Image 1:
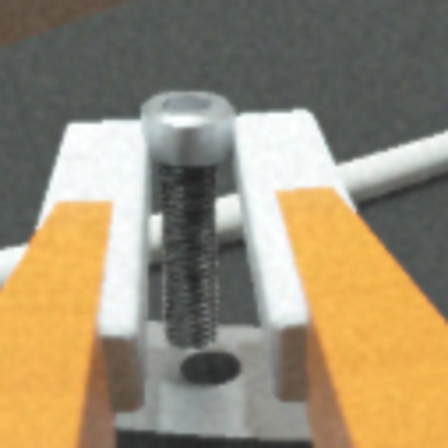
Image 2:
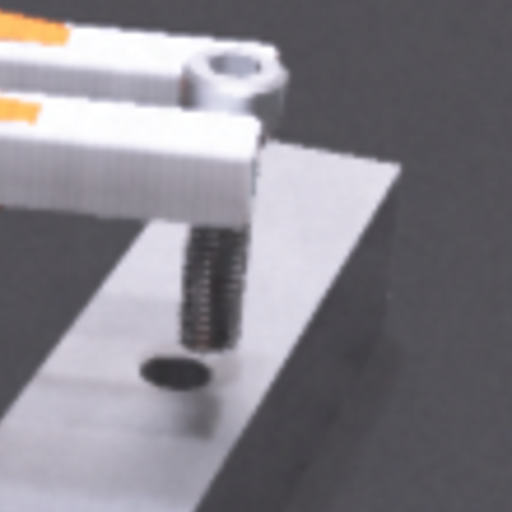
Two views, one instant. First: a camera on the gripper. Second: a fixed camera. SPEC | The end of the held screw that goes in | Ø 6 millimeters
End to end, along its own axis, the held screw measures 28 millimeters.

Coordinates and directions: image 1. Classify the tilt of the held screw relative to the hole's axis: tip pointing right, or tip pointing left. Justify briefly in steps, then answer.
Tip at [190, 337]
20 mm back along its center line: [188, 175]
If it were straight, that would be at [182, 176]
The difference has a component of 6.0 px right
At about 9.87 px/mm, that's 6.0 / 9.87 = 0.6 mm
Its top leans asin(0.6 / 20) = 2° that way, so its tip points left
Answer: Left

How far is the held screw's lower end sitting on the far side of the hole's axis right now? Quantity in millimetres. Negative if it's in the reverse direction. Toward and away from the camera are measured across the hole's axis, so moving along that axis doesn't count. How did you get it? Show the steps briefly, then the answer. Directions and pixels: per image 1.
Image 1: tip at [190, 337], hole at [211, 367]
Image 2: tip at [207, 341], hole at [175, 372]
Let g be the gap along the axis, d the offset away from image 1's camera, and s the offset to the right in image 1
s ≈ -2.1 mm
In image 1 it looks 3.5 mm out along the axis: 0.8 g + 0.6 d + 0.01 s = 3.5
In image 2 it looks 2.7 mm across the axis (right is positive): 1.0 d - 0.08 s = 2.7
Solving: g = 2.5 mm, d = 2.5 mm
Answer: +2.5

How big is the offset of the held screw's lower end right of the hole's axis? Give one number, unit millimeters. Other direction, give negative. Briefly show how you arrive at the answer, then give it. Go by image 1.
Tip at [190, 337], hole at [211, 367]
Gap along the axis ≈ 2.5 mm
Pushed straight in, it lands at [191, 355]
Its miss has a component of 18.9 px left
Scale that way ≈ 9.12 px/mm
Offset = 18.9 / 9.12 = 2.1 mm
Answer: -2.1
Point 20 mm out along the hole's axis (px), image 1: [204, 208]
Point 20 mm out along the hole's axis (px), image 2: [191, 173]
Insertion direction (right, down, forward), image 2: [-0.08, 0.90, 0.43]
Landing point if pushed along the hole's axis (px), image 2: [205, 365]
